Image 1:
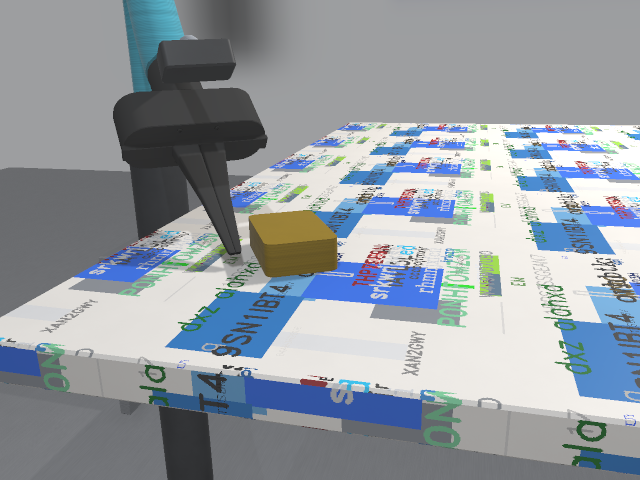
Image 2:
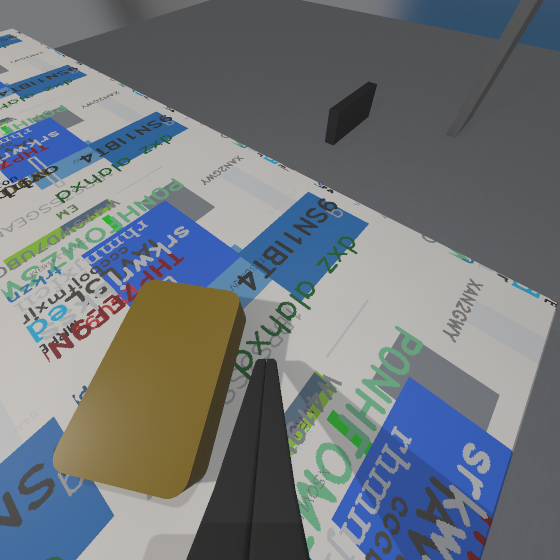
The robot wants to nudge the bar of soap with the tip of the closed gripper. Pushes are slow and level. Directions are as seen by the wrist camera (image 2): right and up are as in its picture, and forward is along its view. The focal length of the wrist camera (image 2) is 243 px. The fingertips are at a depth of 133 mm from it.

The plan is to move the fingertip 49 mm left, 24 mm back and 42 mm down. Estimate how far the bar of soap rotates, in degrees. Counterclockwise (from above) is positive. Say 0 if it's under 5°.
-21

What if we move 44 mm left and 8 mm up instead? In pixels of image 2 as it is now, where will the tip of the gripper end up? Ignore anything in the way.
[186, 347]

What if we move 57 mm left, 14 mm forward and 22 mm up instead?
[172, 316]
